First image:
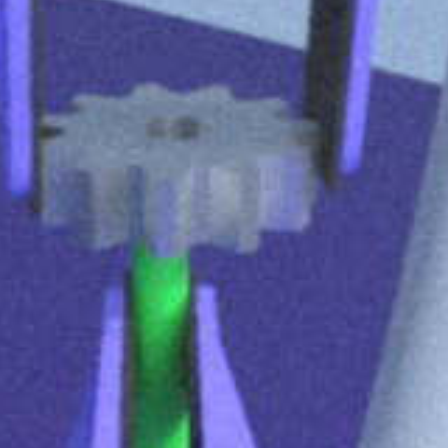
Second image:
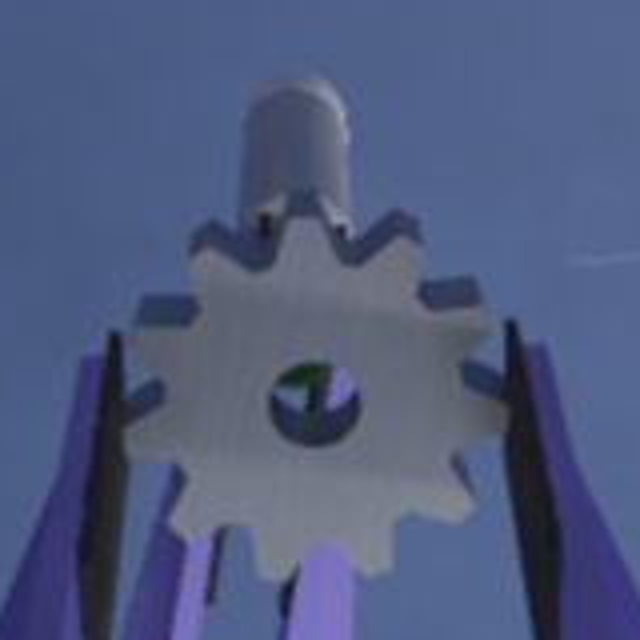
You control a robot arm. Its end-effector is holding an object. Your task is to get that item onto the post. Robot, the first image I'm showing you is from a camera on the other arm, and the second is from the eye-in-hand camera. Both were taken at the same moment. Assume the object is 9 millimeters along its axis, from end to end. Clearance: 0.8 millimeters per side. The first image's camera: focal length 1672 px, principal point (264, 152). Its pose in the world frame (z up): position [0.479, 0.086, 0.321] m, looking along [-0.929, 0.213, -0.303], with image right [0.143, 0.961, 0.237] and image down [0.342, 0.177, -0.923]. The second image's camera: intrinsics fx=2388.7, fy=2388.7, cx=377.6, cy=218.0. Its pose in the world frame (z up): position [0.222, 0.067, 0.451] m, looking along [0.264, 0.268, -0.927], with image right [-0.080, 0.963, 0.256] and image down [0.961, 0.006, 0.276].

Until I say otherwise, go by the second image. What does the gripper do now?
Move the object 1.8 mm to the left. Then guide it straight on.
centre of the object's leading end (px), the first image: (175, 201)
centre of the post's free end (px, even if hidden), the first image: (159, 211)
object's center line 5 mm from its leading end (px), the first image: (175, 162)
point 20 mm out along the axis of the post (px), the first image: (159, 51)
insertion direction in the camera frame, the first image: [-0.02, 0.94, 0.35]
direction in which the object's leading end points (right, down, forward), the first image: [-0.02, 0.94, 0.35]
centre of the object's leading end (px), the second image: (313, 369)
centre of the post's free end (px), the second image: (293, 359)
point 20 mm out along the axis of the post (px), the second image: (294, 439)
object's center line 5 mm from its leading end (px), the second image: (314, 388)
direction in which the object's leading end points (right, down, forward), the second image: [-0.03, -0.27, 0.96]
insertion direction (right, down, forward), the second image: [-0.03, -0.27, 0.96]
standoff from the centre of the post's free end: 1.4 mm
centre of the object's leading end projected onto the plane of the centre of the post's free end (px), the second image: (313, 364)
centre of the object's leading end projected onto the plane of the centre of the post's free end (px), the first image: (175, 212)
